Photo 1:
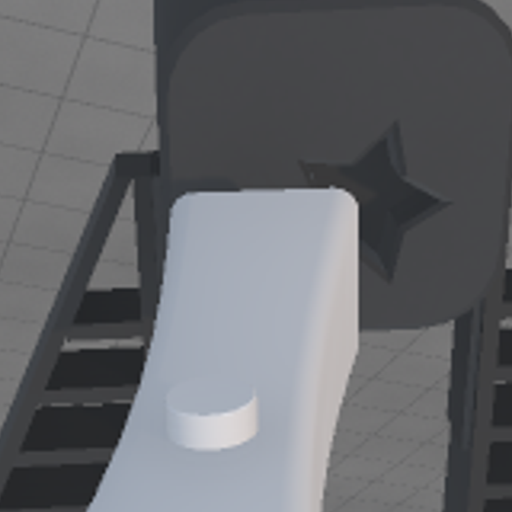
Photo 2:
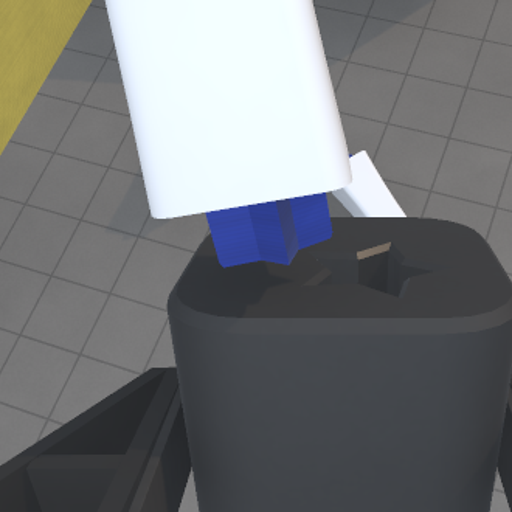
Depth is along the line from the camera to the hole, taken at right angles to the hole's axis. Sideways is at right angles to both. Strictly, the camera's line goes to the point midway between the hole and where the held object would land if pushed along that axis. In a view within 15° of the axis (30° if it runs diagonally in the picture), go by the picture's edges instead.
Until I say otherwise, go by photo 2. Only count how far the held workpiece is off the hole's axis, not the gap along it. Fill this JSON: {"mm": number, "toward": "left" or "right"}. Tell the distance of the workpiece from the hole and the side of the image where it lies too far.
{"mm": 8.1, "toward": "left"}
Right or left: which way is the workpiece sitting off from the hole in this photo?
left
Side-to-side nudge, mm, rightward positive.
8.1 mm
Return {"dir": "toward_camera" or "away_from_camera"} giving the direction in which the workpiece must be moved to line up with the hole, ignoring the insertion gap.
{"dir": "away_from_camera"}
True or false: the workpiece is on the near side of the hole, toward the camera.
True
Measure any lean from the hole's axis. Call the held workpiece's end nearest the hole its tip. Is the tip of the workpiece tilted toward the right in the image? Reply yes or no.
yes
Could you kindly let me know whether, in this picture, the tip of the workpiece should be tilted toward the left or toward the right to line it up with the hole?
The tip should be tilted toward the left.
